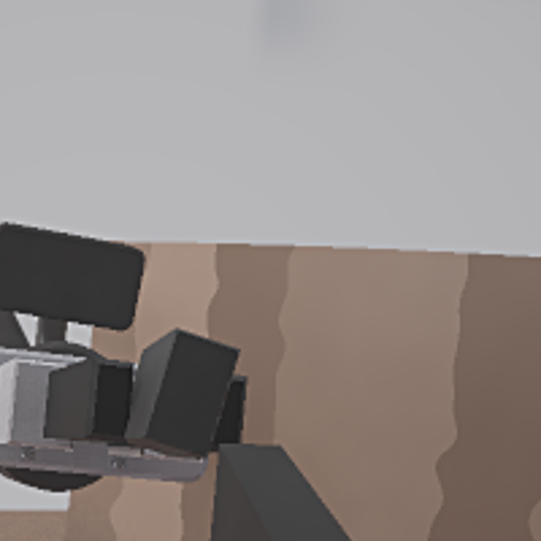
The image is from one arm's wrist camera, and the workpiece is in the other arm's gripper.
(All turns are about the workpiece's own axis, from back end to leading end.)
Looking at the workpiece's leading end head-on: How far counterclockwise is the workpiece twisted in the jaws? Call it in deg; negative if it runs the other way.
-12
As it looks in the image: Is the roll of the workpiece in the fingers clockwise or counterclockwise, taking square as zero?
clockwise
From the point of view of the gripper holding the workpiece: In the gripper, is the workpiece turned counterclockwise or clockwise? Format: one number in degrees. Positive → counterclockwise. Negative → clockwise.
12
